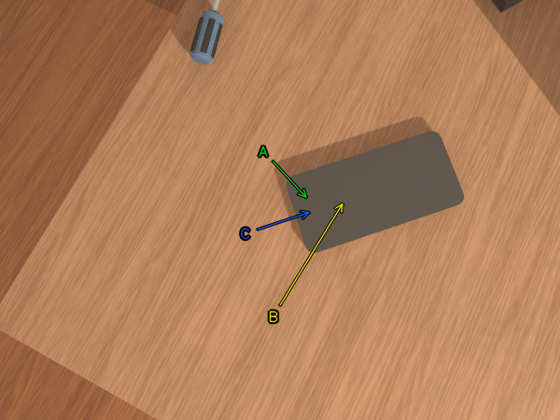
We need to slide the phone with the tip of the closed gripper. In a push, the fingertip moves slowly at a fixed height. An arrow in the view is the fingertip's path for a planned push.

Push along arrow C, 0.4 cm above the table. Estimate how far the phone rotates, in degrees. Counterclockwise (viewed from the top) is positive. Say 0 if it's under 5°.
0
